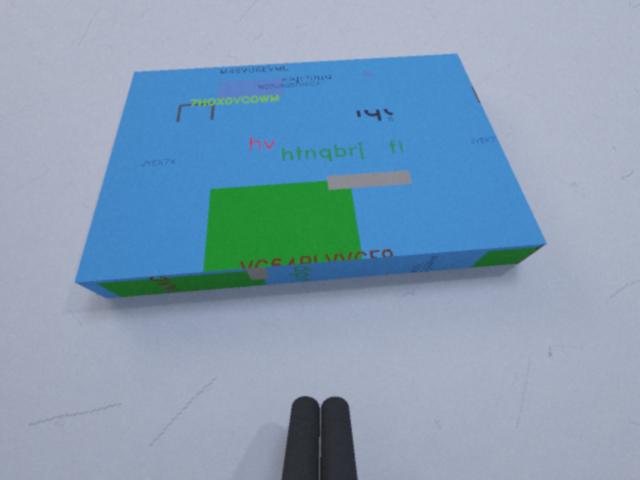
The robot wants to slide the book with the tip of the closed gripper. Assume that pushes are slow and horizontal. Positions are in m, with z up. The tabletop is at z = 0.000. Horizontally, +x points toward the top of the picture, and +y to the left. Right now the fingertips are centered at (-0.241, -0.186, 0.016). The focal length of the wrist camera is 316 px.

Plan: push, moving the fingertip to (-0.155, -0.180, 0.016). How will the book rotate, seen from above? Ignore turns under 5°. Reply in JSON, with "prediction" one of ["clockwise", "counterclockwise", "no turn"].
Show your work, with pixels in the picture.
The push goes from (320, 415) to (306, 194).
In the picture, it goes mostly up.
The center of mass is at (307, 158). Projected to the push's height, it's at (307, 150).
The push's line passes through the center of mass.
Pushing up, through the center of mass, slides it with almost no turn.
Answer: {"prediction": "no turn"}
